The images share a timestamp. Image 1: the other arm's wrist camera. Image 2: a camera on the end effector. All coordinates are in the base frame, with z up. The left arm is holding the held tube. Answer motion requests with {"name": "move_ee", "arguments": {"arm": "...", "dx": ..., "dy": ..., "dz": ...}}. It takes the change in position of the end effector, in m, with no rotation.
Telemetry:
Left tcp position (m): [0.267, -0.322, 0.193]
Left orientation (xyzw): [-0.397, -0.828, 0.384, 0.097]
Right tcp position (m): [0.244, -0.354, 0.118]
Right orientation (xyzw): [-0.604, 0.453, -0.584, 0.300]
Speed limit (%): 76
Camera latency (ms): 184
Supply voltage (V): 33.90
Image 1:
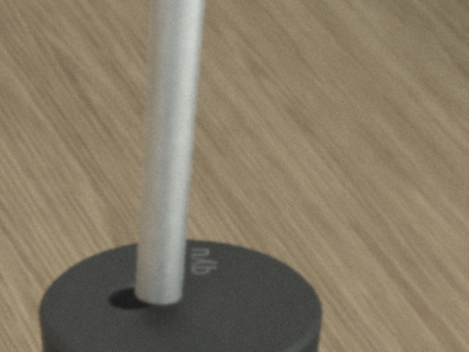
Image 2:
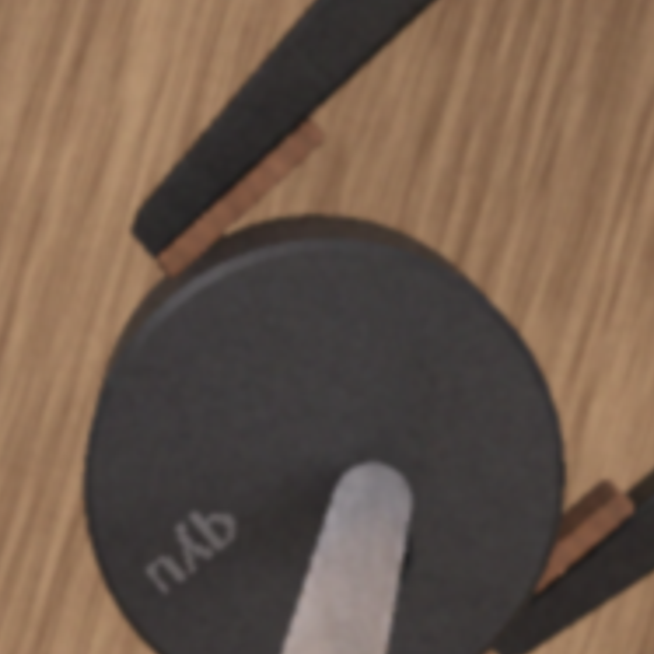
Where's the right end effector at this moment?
[0.244, -0.354, 0.118]
